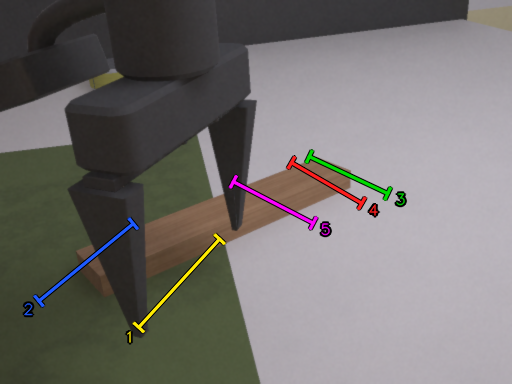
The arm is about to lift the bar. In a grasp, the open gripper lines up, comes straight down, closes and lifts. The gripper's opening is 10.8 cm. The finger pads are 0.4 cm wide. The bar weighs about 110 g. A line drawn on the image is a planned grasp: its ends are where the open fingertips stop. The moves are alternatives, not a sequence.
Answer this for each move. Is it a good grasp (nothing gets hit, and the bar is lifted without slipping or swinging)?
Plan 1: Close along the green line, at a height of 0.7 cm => No
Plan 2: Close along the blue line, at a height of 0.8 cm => No
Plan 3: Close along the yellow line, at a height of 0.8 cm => No
